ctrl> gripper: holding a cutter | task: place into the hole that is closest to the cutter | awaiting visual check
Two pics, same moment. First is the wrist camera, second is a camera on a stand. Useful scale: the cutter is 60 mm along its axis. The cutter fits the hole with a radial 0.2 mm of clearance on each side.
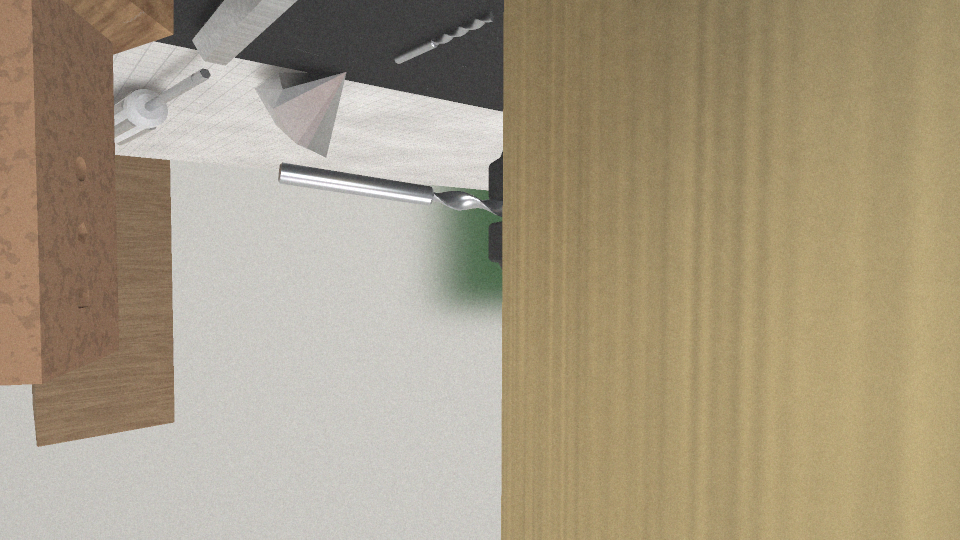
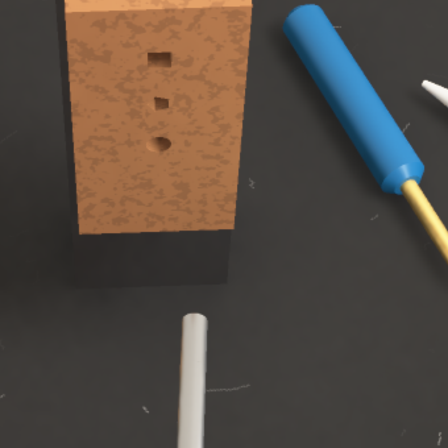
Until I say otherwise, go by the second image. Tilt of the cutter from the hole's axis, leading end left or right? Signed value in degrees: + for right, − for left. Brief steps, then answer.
Leading end at (194, 318)
10 mm back along its center line: (192, 377)
If it were straight, that would be at (199, 381)
The difference has a component of 6.6 px left
At about 7.11 px/mm, that's 6.6 / 7.11 = 0.9 mm
Its tail end leans asin(0.9 / 10) = 5° that way, so its leading end points right
=> +5
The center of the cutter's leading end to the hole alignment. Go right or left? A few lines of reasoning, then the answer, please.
Leading end at (194, 318), hole at (158, 144)
Gap along the axis ≈ 31.5 mm
Pushed straight in, it lands at (181, 143)
Its miss has a component of 23.3 px right
Scale that way ≈ 6.3 px/mm
Offset = 23.3 / 6.3 = 3.7 mm
=> Left
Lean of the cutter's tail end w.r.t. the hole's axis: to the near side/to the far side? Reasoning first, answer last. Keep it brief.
If it were straight, the cutter would be seen about 61° from end-on
It's seen about 54° from end-on
Its tail end leans 61 - 54 = 7° to the near side, so its leading end points to the far side
=> Near side
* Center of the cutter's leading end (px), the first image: (279, 172)
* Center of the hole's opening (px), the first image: (80, 169)
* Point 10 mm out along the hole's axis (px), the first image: (147, 171)
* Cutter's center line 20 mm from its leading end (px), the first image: (394, 190)
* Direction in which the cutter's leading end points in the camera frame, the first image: [-0.94, -0.11, -0.32]
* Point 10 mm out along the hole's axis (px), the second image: (161, 196)
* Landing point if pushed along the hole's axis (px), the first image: (69, 165)
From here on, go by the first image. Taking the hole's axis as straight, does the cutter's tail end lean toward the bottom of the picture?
Yes
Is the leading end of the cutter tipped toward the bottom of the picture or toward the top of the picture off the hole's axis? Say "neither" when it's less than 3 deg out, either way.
Up
